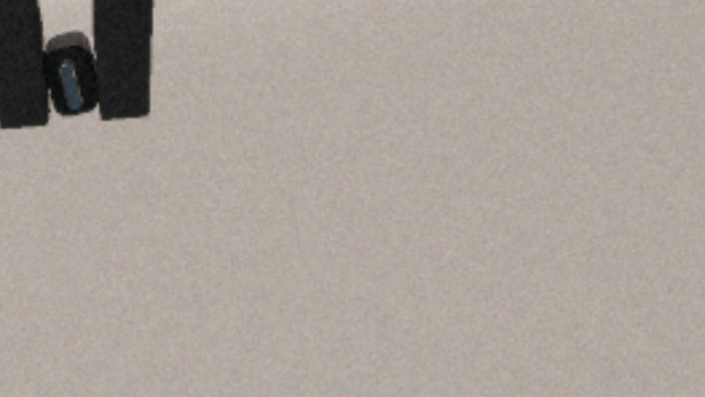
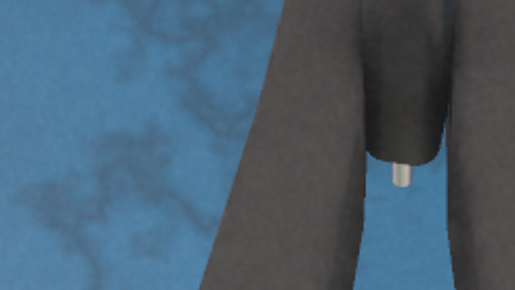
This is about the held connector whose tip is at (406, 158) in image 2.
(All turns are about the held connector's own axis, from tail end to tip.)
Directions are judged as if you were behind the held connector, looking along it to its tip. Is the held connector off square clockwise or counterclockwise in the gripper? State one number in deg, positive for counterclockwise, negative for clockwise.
-9
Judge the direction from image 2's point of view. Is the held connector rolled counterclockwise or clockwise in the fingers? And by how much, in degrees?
clockwise, 9°
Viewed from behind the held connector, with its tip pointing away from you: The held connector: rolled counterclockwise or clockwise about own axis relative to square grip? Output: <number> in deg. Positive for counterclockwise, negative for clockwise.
-9
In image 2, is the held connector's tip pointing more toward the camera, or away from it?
away
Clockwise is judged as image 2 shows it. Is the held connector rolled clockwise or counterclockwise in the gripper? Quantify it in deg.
clockwise, 9°
